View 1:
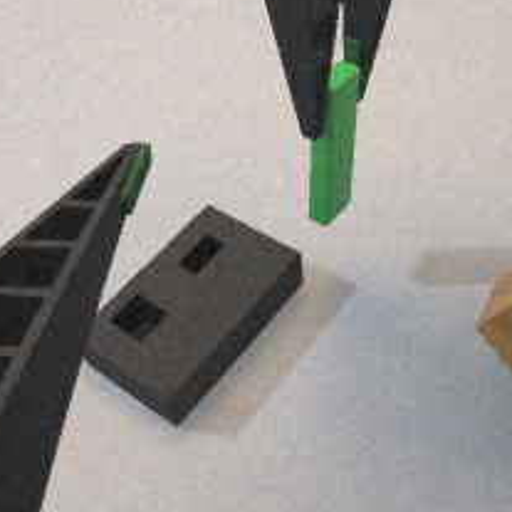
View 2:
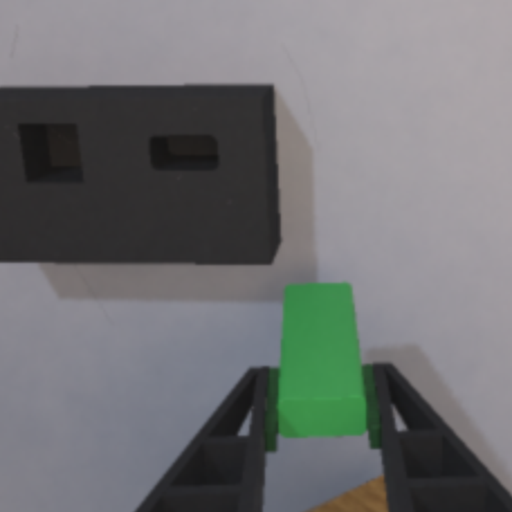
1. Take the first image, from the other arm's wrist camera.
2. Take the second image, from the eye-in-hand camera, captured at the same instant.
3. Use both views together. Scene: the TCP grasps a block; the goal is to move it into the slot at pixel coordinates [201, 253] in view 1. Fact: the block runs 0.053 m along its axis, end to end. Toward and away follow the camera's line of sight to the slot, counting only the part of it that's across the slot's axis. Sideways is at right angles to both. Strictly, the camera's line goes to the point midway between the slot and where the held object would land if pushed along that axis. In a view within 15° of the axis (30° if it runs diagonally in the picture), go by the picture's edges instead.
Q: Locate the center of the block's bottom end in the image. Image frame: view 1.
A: (329, 209)
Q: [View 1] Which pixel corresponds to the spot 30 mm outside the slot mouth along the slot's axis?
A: (187, 193)
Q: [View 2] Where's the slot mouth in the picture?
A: (183, 153)
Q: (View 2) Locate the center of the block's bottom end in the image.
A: (318, 298)
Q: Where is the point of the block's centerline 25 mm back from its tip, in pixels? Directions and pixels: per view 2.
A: (320, 347)
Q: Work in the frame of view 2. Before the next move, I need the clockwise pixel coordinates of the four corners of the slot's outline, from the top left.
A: (148, 135), (216, 134), (219, 170), (151, 171)
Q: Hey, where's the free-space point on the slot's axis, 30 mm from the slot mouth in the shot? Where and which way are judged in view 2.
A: (148, 189)
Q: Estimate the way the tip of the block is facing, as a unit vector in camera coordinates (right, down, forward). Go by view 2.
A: [-0.02, -0.36, 0.93]
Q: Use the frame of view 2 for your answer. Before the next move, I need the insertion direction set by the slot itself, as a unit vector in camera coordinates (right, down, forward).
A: [0.09, -0.36, 0.93]
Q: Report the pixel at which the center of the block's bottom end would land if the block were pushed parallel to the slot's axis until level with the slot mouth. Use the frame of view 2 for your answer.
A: (323, 279)
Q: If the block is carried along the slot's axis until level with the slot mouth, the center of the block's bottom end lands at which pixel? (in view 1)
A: (330, 232)
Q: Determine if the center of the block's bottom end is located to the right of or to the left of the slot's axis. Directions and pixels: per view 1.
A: right
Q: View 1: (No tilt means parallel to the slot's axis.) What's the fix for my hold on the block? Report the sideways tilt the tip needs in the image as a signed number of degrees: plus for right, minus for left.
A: 4°
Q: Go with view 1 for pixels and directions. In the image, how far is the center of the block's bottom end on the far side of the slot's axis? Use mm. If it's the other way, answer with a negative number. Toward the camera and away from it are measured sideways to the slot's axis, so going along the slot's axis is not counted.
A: 2
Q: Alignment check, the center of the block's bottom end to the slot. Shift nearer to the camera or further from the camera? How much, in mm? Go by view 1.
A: 2 mm nearer
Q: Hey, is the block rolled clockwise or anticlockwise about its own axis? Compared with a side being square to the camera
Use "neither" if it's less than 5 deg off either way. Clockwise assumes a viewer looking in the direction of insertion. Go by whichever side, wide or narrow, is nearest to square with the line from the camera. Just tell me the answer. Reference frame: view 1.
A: clockwise
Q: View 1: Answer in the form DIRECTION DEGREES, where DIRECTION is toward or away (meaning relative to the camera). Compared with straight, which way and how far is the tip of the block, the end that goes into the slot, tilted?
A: toward 5
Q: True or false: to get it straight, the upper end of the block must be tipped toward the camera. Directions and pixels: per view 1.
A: True
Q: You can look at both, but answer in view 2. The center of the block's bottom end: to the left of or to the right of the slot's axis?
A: right
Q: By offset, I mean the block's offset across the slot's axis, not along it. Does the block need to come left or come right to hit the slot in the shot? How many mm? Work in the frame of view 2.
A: Left, 43 mm
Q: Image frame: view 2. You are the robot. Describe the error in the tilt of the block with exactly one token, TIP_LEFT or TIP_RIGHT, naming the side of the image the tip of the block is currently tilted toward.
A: TIP_LEFT
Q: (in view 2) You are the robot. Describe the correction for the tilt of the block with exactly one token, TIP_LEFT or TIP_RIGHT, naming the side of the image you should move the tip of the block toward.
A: TIP_RIGHT
